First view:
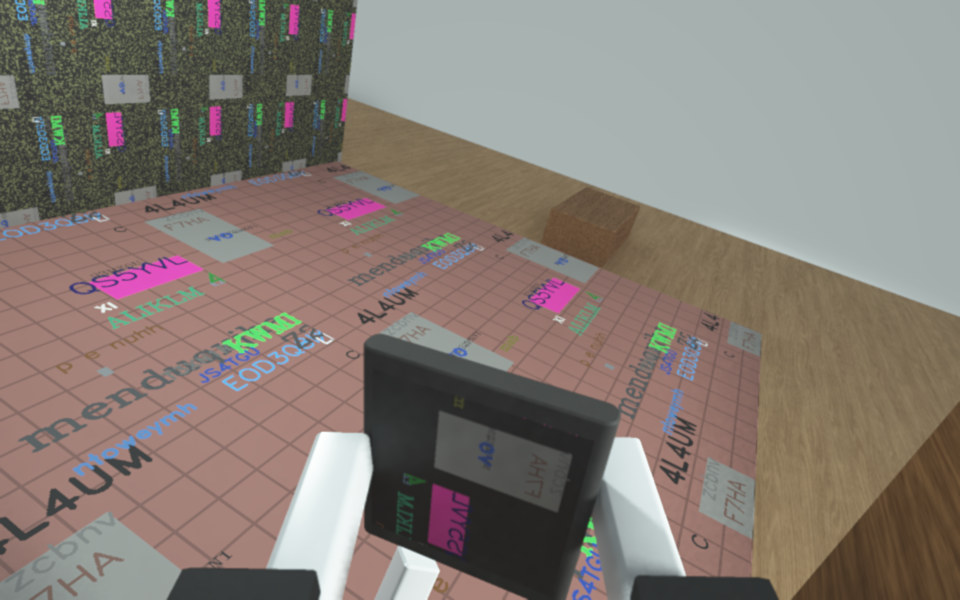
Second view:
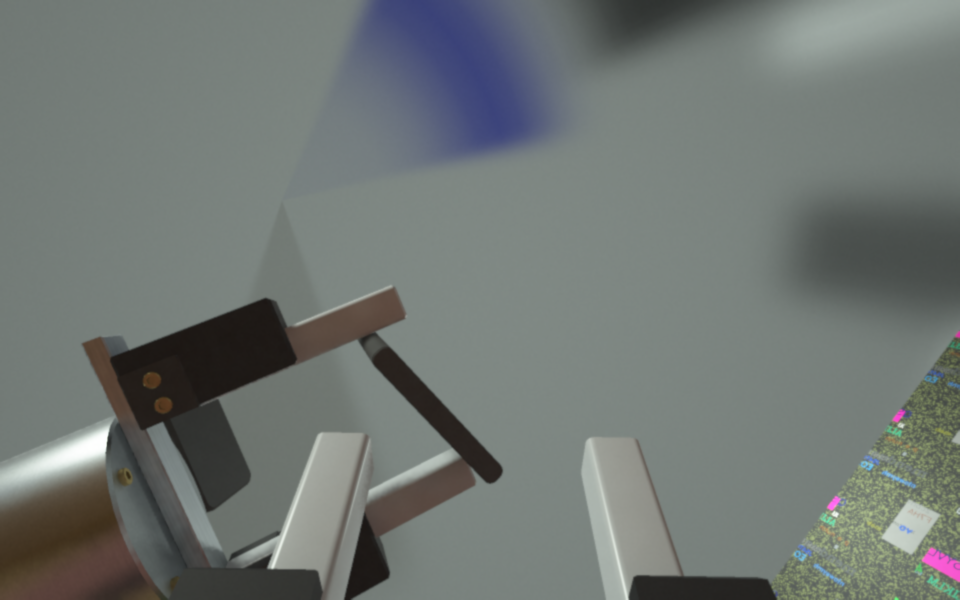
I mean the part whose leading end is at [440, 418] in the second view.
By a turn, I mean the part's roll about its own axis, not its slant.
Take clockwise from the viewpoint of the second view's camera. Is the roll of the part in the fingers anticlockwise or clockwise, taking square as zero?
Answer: Anticlockwise

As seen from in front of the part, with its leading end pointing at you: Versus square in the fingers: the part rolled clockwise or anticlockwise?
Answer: Anticlockwise

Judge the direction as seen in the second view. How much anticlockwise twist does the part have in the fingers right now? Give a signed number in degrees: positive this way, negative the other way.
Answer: +20

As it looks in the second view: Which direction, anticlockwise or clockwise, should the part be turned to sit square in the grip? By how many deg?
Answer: 20 deg clockwise
